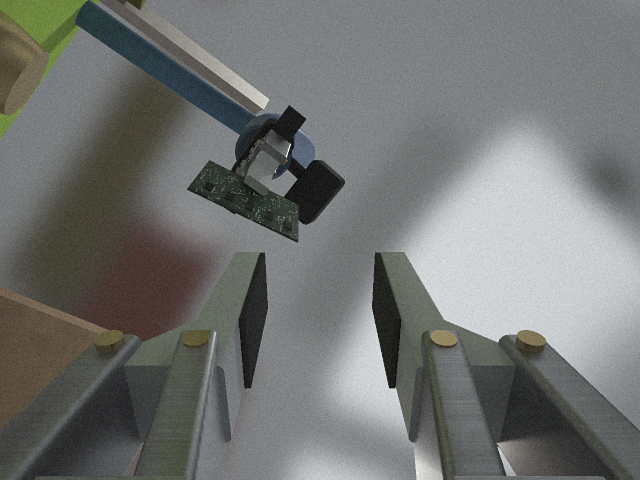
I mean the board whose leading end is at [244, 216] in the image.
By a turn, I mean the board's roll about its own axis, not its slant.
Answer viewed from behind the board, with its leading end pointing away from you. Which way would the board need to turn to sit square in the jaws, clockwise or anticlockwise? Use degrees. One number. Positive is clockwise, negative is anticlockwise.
-9
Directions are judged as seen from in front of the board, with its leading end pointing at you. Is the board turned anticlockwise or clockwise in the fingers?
anticlockwise
